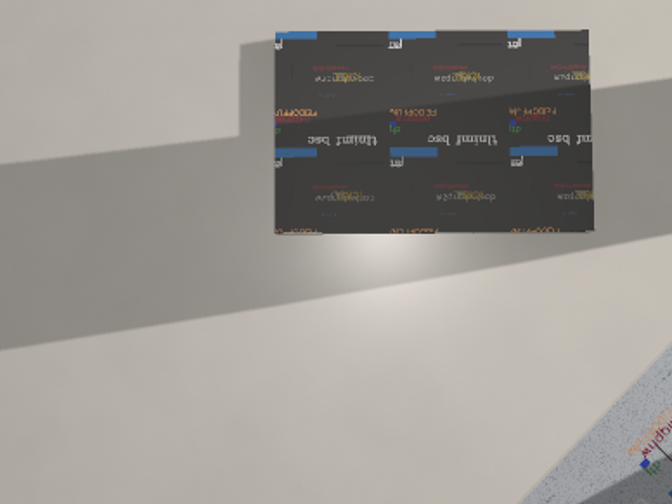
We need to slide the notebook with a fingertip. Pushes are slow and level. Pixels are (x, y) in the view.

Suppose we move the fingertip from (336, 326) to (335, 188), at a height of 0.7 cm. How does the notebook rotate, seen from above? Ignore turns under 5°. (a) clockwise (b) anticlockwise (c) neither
a
